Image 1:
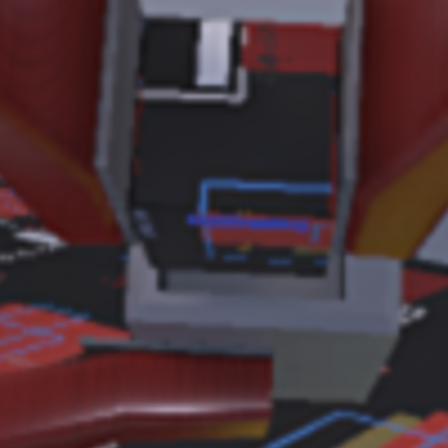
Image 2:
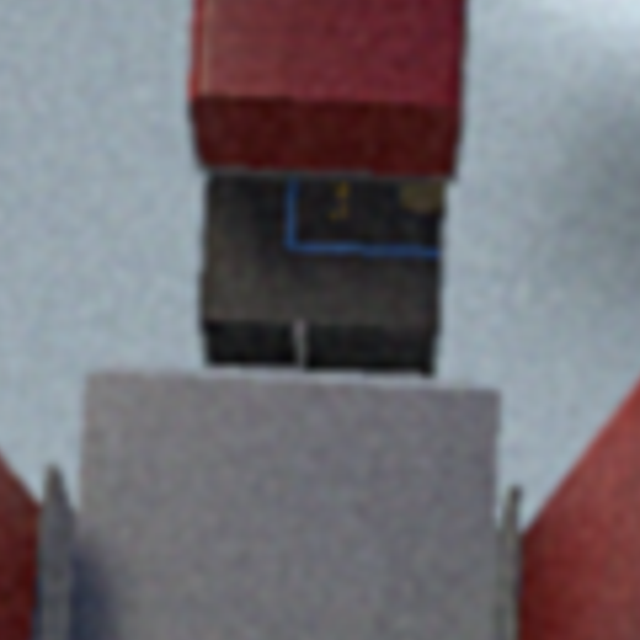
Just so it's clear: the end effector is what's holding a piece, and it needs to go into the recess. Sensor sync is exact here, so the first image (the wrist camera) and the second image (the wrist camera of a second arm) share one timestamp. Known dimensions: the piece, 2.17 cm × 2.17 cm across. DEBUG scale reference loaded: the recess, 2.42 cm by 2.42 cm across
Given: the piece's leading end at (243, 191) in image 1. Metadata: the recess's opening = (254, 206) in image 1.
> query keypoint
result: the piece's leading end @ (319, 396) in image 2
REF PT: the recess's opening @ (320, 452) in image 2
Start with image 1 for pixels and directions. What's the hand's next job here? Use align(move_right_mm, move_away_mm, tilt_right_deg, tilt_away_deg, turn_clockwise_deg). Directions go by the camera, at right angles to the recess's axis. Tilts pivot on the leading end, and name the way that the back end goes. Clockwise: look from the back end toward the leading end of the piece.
align(1.4, -0.4, 0, 0, 0)

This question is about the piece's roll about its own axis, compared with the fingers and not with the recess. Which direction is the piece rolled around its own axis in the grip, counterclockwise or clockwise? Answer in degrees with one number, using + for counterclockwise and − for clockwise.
0
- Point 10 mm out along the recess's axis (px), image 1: (253, 181)
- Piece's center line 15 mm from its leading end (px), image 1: (239, 150)
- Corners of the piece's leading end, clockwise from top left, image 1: (167, 111), (326, 119), (320, 273), (157, 265)
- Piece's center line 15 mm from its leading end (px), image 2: (326, 248)
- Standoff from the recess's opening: 4.8 mm
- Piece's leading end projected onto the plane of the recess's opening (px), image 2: (317, 444)
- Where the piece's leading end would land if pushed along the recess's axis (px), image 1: (243, 203)
